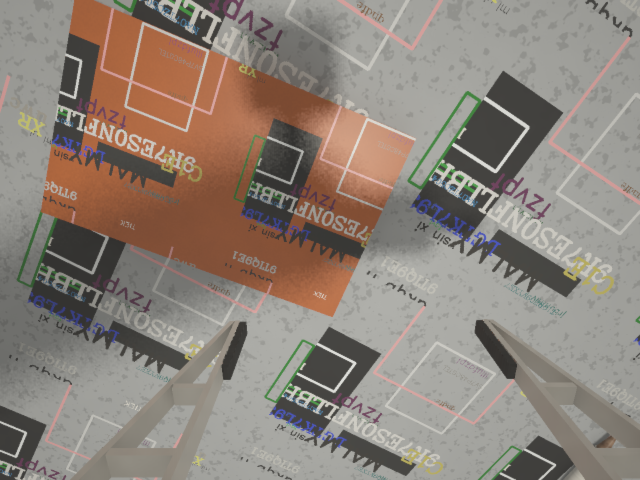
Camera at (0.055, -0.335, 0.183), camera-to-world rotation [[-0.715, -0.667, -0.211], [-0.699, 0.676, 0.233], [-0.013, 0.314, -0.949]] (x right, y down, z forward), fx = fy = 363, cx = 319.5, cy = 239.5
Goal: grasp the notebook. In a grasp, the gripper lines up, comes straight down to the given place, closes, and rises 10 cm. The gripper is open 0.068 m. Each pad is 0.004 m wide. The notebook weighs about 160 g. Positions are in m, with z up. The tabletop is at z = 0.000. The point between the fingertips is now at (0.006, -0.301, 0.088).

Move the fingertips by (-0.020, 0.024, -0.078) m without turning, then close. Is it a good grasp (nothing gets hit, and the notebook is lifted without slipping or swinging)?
No.
